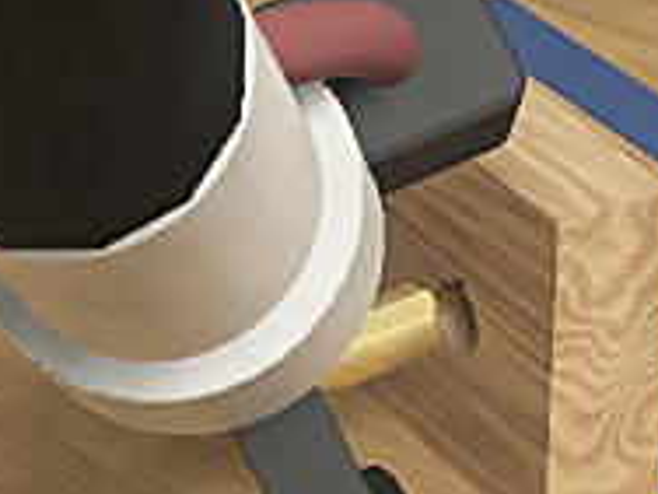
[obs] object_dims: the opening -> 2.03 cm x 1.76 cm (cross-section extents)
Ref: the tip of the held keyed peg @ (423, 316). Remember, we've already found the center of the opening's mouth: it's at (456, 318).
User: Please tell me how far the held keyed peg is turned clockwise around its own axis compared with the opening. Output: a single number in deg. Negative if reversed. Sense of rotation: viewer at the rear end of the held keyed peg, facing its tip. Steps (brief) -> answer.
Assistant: Across its tip, its midline runs from (408, 288) to (438, 345)
Matched to the opening, that would run from (407, 301) to (440, 332)
So it's rolled about 36° clockwise
So: 36
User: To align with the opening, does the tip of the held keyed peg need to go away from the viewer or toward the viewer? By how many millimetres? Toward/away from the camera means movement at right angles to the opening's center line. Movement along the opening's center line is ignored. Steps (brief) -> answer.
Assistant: Tip at (423, 316), opening at (456, 318)
Gap along the axis ≈ 6.7 mm
Pushed straight in, it lands at (448, 308)
Its miss has a component of 4.9 px away from the viewer
Scale that way ≈ 2.08 px/mm
Offset = 4.9 / 2.08 = 2.4 mm
So: toward, 2.4 mm
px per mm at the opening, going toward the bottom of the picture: 4.3
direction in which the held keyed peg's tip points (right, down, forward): [0.88, -0.35, 0.31]
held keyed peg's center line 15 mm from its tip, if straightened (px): (368, 335)
